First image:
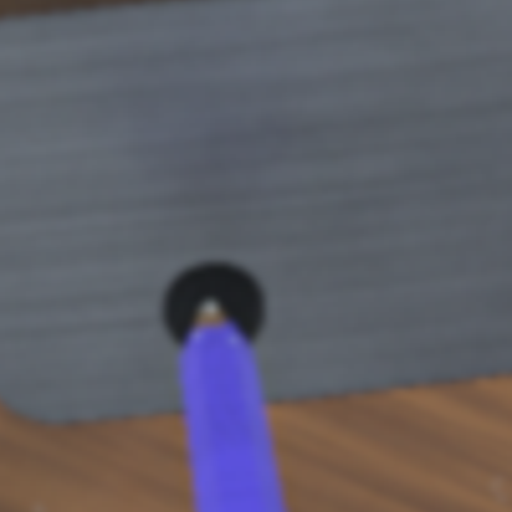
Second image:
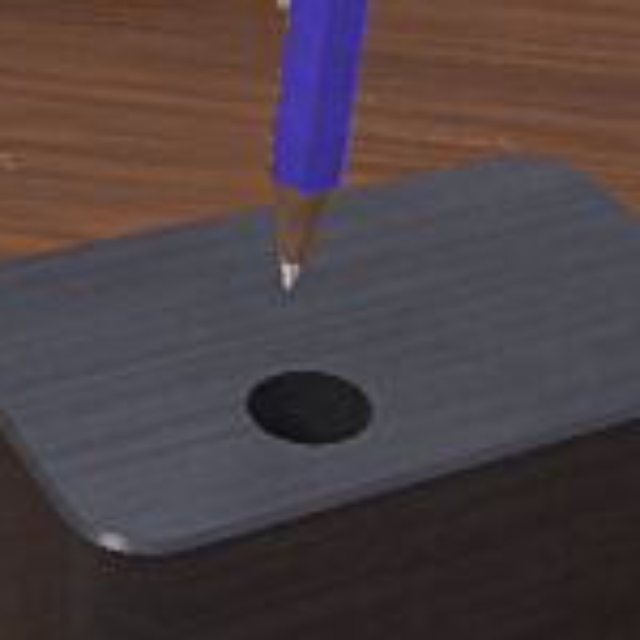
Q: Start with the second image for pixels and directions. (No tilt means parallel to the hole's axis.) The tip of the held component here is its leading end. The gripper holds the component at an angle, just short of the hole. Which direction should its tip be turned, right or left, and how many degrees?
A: Right, 3 degrees
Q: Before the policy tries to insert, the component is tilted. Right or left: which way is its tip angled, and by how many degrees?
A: Left, 3 degrees
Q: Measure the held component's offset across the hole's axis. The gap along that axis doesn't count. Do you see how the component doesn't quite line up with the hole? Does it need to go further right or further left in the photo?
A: It needs to go further right.
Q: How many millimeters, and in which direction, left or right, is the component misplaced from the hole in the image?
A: 3.2 mm, left
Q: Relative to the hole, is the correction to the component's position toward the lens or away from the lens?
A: Toward the lens
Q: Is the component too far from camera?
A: Yes
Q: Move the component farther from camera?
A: No
